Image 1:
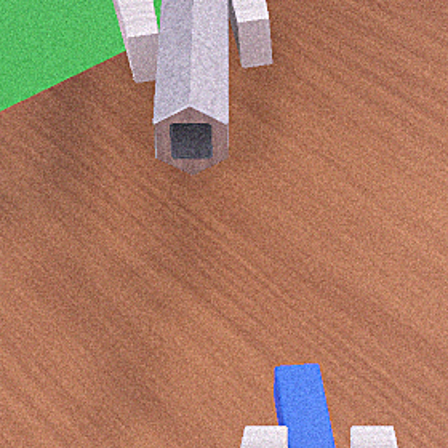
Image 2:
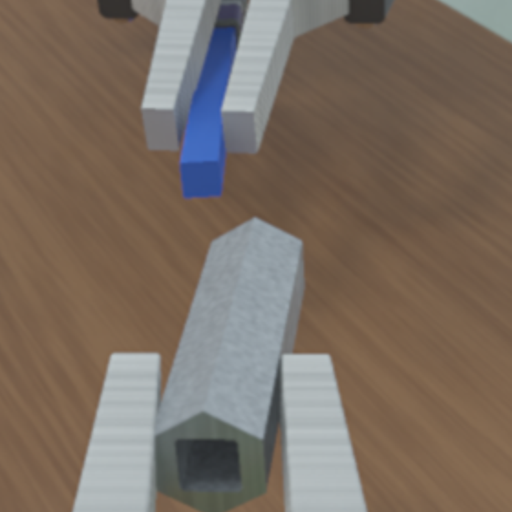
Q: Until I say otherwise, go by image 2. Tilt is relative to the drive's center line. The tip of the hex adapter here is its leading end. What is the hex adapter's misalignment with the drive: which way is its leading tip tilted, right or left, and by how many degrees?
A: Right, 5 degrees

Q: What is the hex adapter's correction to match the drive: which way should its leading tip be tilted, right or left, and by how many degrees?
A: Left, 5 degrees

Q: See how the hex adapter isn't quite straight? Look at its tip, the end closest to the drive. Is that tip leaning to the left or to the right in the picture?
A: Right

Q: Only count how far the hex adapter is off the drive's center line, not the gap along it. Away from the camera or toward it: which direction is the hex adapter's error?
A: Toward the camera.

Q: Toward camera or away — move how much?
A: 10.0 mm away from the camera.

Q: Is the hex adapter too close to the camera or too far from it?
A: Too close

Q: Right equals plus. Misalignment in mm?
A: 9.7 mm

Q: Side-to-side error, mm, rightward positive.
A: 9.7 mm
